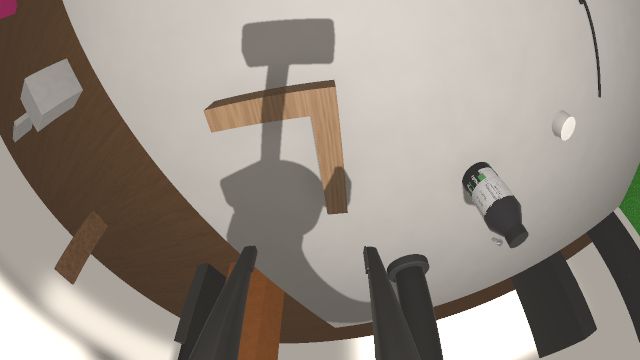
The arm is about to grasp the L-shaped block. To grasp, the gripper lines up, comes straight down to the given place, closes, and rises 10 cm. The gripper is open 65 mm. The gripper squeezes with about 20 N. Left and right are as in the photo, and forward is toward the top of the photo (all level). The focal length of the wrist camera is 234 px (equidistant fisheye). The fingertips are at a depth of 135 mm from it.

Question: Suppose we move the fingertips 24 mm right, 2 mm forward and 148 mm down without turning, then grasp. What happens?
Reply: It's held firmly, and lifts cleanly.

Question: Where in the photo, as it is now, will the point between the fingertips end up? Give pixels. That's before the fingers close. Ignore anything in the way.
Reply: (337, 133)

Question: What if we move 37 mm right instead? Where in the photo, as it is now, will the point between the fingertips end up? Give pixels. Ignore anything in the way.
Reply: (370, 249)

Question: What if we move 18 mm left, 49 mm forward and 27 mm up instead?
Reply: (252, 231)

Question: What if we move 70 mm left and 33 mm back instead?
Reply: (218, 269)

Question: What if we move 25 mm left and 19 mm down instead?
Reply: (273, 224)
